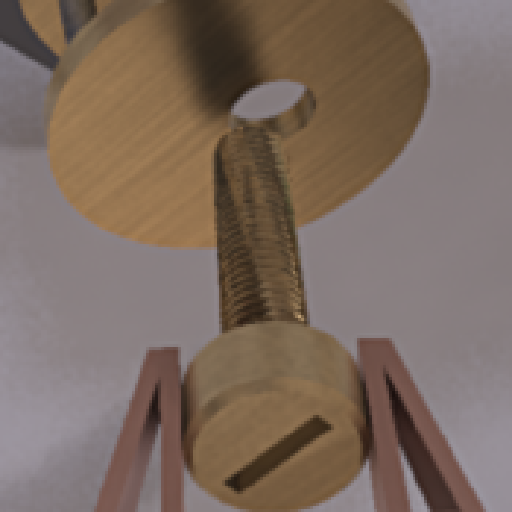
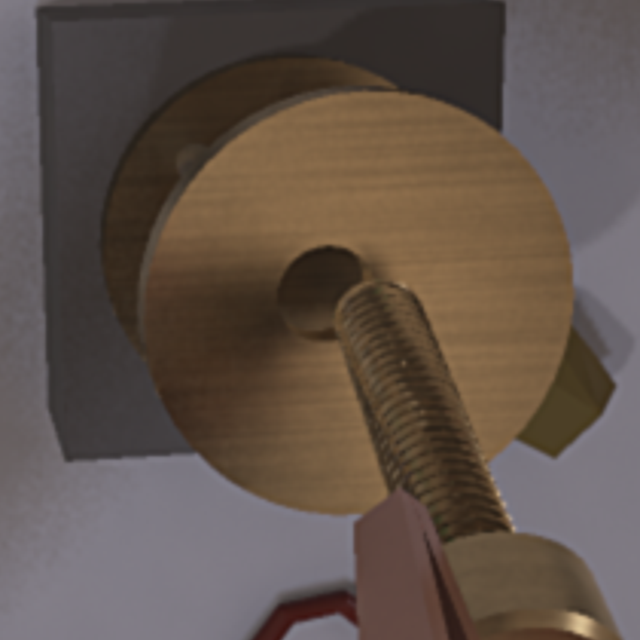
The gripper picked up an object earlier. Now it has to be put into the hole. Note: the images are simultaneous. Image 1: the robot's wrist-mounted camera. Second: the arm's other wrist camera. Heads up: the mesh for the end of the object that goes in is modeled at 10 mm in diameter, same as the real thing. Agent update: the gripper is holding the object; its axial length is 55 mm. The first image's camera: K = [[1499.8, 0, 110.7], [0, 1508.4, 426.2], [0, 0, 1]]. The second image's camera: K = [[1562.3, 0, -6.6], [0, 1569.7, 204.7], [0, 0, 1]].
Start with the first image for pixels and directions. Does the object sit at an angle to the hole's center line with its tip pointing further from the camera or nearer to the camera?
Further

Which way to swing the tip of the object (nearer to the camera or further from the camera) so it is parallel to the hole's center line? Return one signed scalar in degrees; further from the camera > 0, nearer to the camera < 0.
-18

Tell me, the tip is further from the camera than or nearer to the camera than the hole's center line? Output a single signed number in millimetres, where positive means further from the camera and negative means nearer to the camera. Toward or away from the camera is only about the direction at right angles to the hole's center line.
+1.3

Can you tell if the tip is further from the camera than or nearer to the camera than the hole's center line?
Further
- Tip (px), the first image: [249, 156]
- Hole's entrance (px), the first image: [272, 113]
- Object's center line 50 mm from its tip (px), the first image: [273, 419]
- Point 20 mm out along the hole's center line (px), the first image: [308, 234]
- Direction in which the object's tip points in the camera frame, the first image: [0.02, -0.68, 0.74]
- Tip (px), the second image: [376, 312]
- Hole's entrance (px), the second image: [326, 294]
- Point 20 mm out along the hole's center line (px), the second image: [381, 346]
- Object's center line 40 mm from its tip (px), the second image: [470, 568]
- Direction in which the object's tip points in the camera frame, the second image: [0.00, -0.51, 0.86]
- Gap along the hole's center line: 4.7 mm
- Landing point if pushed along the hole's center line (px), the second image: [363, 301]
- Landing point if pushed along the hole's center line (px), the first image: [241, 129]
